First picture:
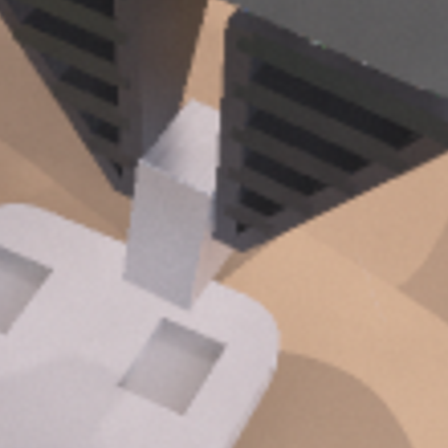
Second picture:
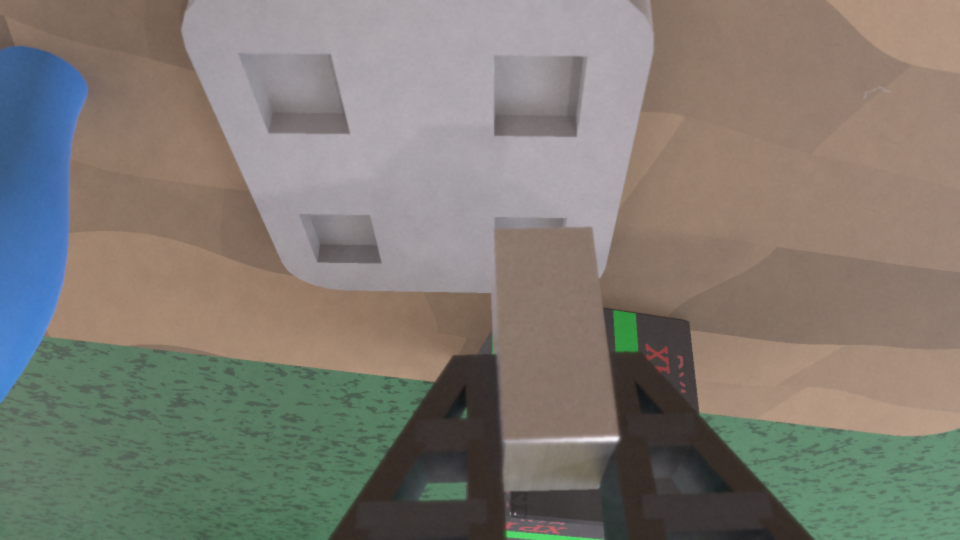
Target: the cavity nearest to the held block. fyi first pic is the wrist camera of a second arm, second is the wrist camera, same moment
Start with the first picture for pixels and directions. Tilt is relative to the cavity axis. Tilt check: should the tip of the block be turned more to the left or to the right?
right
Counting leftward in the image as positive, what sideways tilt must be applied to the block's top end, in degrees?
4.2°
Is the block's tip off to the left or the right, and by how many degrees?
The left, 4.2°
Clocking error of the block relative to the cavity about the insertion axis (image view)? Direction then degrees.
CW 1.6 deg
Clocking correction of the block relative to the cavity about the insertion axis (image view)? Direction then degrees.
CCW 1.6 deg
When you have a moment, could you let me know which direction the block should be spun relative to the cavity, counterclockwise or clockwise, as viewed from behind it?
Counterclockwise
